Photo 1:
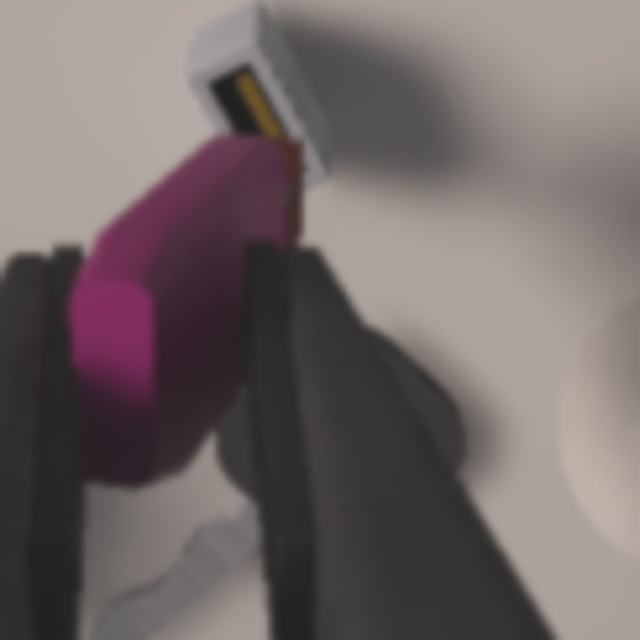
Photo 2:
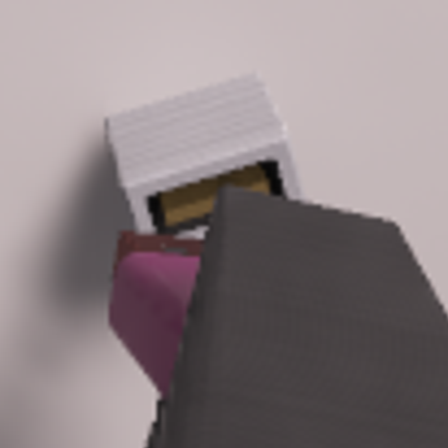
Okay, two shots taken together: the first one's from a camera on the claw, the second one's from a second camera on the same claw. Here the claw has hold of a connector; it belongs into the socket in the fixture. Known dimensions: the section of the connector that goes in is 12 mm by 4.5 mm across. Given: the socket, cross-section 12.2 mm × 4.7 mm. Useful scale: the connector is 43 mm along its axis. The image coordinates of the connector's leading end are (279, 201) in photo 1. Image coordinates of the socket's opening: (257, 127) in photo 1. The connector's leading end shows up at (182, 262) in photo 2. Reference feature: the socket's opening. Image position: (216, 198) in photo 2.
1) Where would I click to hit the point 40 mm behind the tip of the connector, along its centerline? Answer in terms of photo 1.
(129, 368)
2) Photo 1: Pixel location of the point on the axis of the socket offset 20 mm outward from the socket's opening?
(252, 205)
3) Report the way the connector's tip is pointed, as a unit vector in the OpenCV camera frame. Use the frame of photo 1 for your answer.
[0.29, -0.25, 0.92]
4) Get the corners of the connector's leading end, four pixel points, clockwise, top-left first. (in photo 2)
(119, 229), (253, 243), (244, 293), (110, 280)
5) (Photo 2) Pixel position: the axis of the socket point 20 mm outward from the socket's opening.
(257, 312)
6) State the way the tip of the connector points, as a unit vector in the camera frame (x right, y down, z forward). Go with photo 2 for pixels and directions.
[-0.33, -0.21, 0.92]
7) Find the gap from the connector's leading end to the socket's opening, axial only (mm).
8.8 mm
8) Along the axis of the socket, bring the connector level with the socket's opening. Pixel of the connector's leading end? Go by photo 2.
(168, 214)
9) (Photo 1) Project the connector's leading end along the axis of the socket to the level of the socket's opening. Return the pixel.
(280, 167)
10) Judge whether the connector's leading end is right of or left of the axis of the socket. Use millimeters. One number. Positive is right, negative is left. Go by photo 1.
2.3
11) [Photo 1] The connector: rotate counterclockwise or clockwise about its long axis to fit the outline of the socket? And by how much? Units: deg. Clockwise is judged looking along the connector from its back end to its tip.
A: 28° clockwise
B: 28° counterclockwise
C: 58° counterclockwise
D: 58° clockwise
B
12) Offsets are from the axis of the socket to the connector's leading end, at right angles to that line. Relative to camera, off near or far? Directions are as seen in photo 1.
Far
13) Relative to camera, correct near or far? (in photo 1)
Near
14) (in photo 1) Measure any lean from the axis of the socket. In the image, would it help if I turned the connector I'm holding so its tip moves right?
No
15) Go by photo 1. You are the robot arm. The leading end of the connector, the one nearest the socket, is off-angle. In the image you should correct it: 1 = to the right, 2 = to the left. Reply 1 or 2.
2
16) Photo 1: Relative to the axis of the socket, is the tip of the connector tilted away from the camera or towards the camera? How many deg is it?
away, 4°
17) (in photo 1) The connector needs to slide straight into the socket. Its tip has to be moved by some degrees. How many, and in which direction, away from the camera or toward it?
4 degrees, toward the camera.
